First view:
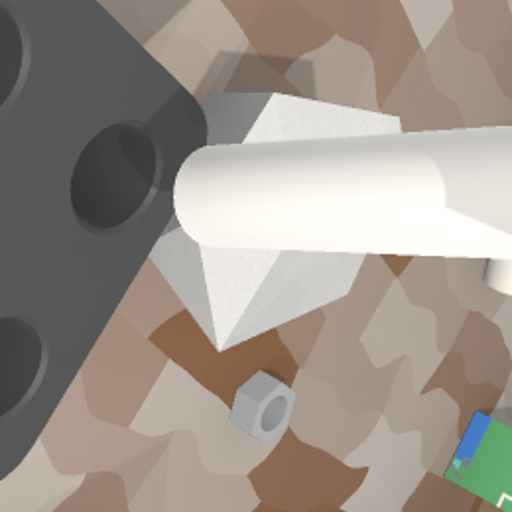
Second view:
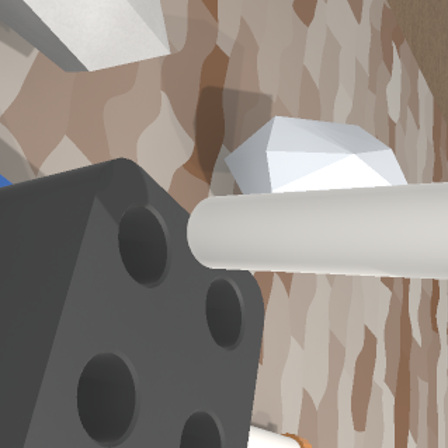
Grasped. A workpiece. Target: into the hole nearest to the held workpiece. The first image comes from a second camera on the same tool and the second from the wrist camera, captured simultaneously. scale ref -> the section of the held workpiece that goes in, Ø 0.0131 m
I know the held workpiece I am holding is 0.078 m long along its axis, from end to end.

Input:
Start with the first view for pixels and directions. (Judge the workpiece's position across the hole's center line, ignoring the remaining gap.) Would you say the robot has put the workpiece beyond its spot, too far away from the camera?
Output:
No
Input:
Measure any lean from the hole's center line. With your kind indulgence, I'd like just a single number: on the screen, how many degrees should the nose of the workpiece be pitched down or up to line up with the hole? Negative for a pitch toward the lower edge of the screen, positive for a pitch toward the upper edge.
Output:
+15°
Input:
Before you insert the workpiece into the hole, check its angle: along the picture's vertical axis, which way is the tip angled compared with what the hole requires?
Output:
Down
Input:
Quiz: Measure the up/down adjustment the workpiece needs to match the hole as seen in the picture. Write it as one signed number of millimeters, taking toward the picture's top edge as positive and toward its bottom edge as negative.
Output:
-2.9 mm
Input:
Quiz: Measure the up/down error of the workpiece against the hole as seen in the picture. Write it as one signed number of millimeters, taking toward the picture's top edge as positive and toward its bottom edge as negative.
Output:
+2.9 mm
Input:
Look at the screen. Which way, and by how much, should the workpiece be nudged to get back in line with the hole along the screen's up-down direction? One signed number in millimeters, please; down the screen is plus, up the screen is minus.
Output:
+2.9 mm
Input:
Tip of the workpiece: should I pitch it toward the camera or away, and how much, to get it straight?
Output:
Toward, 15°
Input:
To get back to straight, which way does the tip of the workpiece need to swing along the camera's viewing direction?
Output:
Toward the camera
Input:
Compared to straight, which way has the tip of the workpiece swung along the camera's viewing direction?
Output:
Away from the camera
